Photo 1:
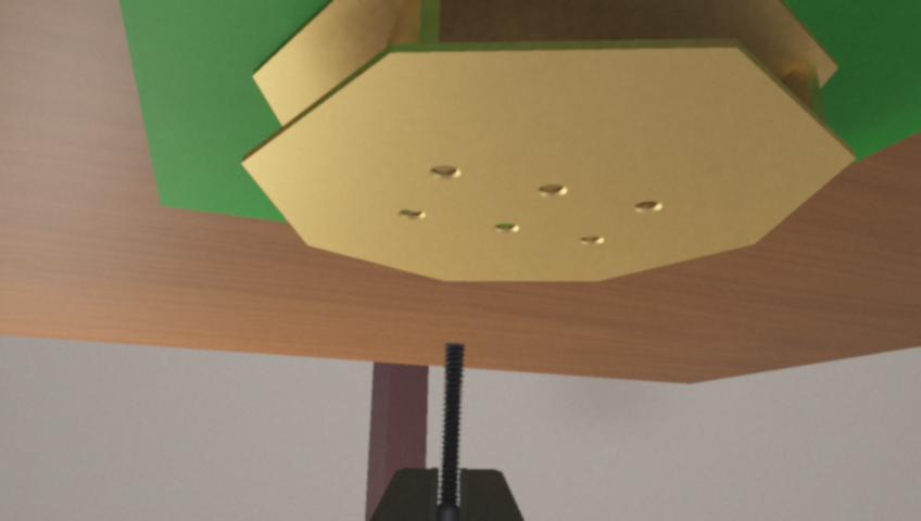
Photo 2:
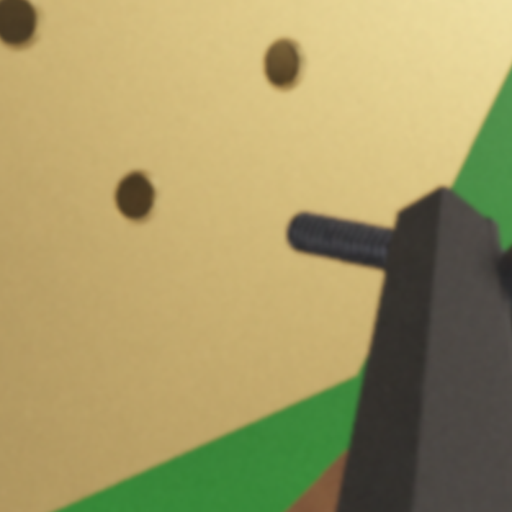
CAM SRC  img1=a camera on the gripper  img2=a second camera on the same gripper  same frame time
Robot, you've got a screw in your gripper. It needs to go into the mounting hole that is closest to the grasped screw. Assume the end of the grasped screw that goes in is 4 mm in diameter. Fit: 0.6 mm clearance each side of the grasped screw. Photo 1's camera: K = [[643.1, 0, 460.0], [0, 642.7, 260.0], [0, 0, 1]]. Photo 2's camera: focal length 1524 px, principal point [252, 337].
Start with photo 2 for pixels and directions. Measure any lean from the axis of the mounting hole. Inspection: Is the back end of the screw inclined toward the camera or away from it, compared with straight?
The back end is inclined 2° away from the camera.
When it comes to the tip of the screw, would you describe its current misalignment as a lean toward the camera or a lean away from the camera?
Toward
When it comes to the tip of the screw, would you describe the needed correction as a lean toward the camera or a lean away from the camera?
Away
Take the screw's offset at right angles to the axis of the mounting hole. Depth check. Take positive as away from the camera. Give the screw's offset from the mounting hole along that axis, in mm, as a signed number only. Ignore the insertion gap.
-2.4
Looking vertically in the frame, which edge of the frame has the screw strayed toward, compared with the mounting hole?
The top edge
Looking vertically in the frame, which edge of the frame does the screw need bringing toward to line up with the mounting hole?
The bottom edge
